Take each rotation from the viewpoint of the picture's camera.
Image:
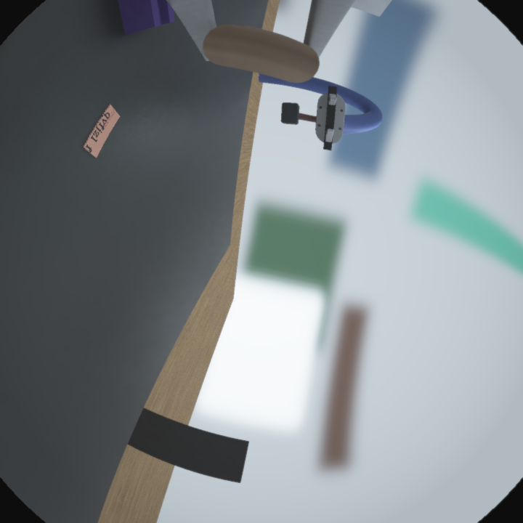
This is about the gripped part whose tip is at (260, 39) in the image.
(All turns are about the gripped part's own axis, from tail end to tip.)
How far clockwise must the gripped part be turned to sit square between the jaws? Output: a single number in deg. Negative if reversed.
-17
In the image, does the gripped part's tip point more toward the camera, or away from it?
away
